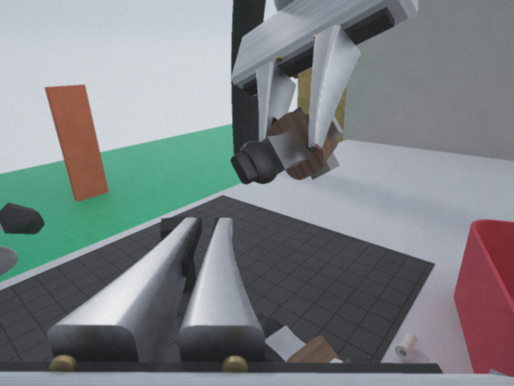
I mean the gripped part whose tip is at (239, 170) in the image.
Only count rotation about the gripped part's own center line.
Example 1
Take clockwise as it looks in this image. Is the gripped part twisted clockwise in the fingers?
No

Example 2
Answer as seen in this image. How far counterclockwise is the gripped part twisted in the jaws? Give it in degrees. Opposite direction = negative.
13.6

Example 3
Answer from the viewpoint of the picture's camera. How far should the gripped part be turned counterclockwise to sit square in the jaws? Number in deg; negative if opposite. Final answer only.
-13.6

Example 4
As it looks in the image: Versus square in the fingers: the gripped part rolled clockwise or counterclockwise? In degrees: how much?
13.6 degrees counterclockwise
